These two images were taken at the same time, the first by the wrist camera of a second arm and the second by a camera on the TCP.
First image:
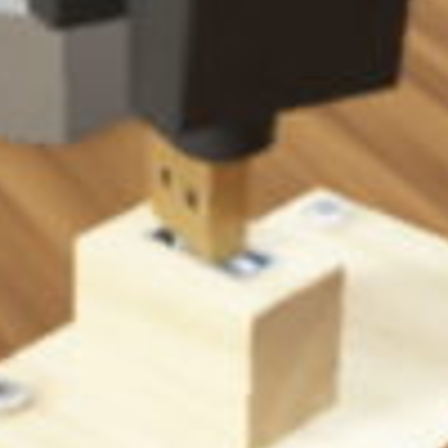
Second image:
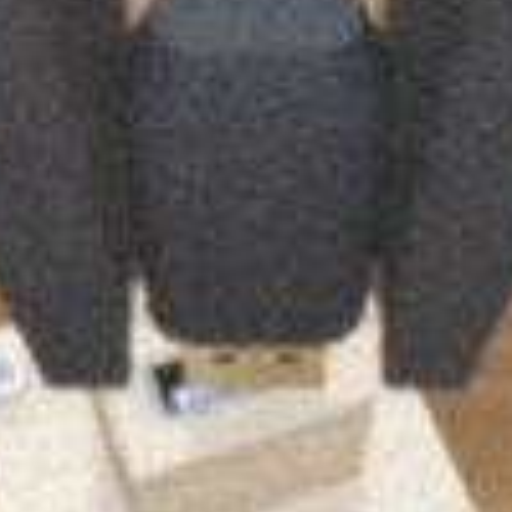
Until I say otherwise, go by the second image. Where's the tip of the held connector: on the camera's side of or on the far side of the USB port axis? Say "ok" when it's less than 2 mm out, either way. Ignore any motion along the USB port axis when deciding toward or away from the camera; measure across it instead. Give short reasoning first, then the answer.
The second image: leading end at x=255, y=367, USB port at x=225, y=368
The first image: leading end at x=198, y=235, USB port at x=210, y=248
Let g be the gap along the axis, d the offset away from the second image's camera, and s the offset to the right in the second image
s ≈ 2.6 mm
In the second image it looks -0.1 mm out along the axis: 0.47 g + 0.88 d - 0.02 s = -0.1
In the first image it looks 1.3 mm out along the axis: 0.88 g - 0.25 d + 0.42 s = 1.3
Solving: g = 0.2 mm, d = -0.2 mm
Answer: ok
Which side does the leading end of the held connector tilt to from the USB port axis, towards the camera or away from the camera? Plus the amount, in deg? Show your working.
If it were straight, the held connector would be seen about 28° from end-on
It's seen about 28° from end-on
Its back end leans 28 - 28 = 0°
Answer: 0°
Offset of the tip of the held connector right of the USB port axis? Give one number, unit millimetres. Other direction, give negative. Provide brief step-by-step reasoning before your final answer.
Leading end at x=255, y=367, USB port at x=225, y=368
Gap along the axis ≈ 0.2 mm
Pushed straight in, it lands at x=255, y=368
Its miss has a component of 30.7 px right
Scale that way ≈ 11.64 px/mm
Offset = 30.7 / 11.64 = 2.6 mm
Answer: 2.6
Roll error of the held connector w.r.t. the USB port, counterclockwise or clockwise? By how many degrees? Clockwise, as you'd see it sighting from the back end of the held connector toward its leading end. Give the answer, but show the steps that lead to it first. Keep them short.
Across its leading end, its midline runs from x=186, y=368 to x=325, y=368
Matched to the USB port, that would run from x=190, y=390 to x=320, y=346
So it's rolled about 21° clockwise
Answer: clockwise, 21°
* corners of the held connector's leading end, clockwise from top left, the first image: x=149, y=213, x=189, y=204, x=248, y=257, x=207, y=267
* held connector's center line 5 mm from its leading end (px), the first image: x=199, y=189
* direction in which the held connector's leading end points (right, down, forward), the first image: [-0.05, 0.83, 0.55]
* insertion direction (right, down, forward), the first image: [-0.05, 0.83, 0.55]
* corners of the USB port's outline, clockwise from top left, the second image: x=147, y=367, x=282, y=322, x=303, y=368, x=166, y=415
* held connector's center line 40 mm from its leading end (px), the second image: x=255, y=76
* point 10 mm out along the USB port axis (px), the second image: x=223, y=309
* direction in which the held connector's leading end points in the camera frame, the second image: [0.00, 0.39, 0.92]
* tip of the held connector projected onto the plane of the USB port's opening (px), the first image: x=198, y=236
